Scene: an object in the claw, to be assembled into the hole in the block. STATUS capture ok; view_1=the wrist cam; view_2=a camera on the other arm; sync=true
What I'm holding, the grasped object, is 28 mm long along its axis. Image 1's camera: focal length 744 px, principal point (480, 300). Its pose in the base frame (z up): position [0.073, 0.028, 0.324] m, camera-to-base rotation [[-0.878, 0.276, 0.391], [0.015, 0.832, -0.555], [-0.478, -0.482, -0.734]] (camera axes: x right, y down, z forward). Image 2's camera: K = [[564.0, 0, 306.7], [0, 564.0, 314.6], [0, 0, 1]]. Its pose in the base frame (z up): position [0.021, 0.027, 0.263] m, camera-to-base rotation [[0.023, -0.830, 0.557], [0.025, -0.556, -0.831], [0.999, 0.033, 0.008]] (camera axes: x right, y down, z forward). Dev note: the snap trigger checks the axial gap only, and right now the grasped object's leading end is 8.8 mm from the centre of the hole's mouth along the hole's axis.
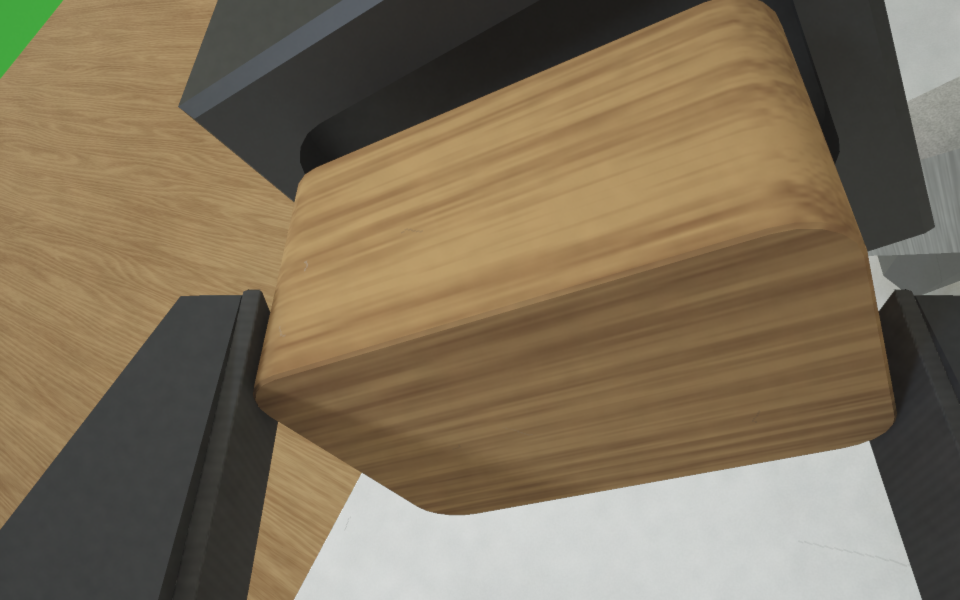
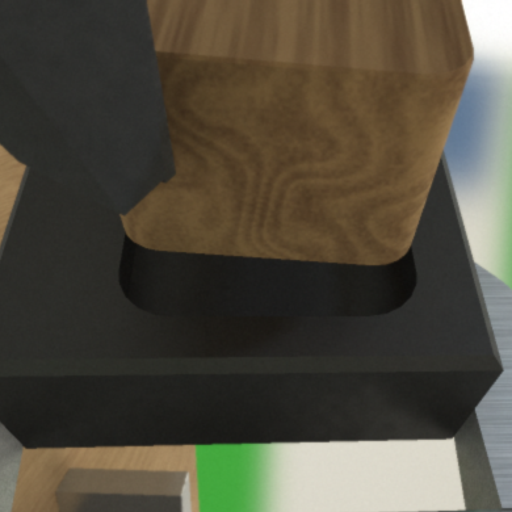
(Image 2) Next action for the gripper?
Twist the object 5° counterclockwise, as seen from its tail end. Then push it straight in.
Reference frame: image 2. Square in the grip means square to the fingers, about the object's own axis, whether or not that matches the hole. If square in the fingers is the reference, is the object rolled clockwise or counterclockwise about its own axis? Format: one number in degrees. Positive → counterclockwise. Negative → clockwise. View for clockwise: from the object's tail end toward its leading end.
28
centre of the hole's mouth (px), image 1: (567, 164)
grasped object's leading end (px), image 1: (563, 209)
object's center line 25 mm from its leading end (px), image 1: (576, 392)
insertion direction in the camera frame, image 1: [0.01, -0.81, 0.59]
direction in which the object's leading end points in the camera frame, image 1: [0.01, -0.81, 0.59]
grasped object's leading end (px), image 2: (278, 124)
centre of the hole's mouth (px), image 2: (269, 168)
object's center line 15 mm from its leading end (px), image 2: (281, 32)
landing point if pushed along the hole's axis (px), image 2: (277, 167)
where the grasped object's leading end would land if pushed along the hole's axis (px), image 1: (559, 158)
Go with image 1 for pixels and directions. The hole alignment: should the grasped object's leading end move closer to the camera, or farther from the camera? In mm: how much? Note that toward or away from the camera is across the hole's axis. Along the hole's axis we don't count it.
farther, 1 mm
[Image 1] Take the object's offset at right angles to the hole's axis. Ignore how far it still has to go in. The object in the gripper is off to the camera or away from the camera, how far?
To the camera, 1 mm.
